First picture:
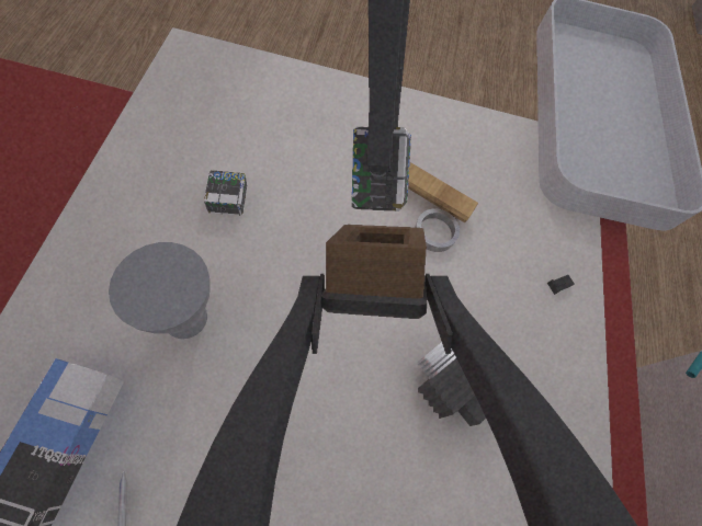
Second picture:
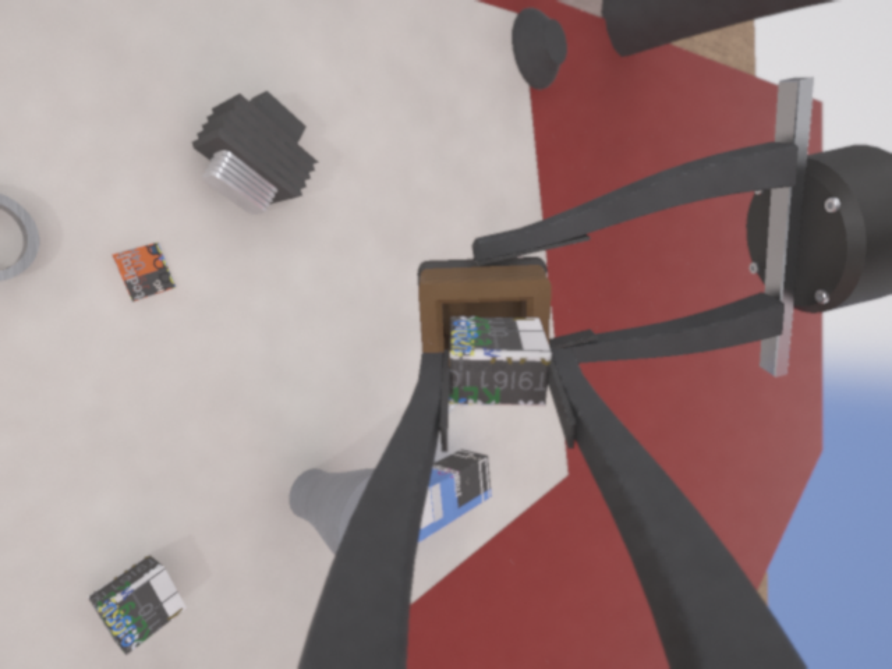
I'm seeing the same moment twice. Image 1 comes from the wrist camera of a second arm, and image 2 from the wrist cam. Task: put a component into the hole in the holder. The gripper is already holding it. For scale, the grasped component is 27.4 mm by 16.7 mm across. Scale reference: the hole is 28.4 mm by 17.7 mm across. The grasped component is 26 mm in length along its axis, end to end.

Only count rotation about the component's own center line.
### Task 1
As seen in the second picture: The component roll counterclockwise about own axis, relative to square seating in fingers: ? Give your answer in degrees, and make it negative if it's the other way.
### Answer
-3

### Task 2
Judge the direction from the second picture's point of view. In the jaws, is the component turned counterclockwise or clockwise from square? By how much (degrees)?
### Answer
3 degrees clockwise

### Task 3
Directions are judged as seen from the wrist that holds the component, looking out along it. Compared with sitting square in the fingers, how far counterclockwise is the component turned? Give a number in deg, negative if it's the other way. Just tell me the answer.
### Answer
-3
